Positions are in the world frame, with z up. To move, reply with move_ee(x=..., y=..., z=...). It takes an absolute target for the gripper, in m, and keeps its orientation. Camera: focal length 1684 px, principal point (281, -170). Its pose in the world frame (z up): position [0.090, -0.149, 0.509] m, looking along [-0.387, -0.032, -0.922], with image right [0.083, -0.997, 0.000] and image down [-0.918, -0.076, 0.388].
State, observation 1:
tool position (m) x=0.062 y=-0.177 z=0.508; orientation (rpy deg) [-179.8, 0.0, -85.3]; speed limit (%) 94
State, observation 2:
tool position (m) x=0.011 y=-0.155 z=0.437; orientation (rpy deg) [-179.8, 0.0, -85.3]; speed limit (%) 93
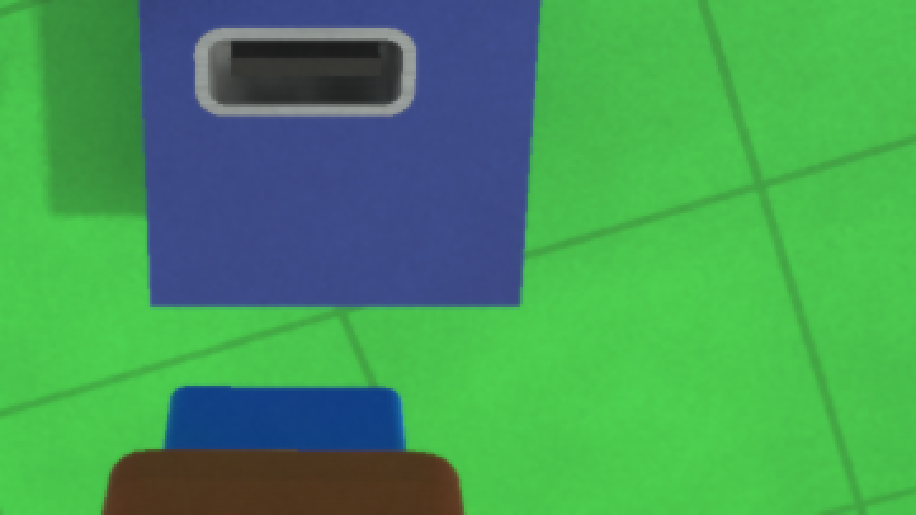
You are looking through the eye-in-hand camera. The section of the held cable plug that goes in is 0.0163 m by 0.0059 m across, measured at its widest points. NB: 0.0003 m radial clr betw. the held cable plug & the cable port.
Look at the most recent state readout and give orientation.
[-179.8, 0.0, -85.3]
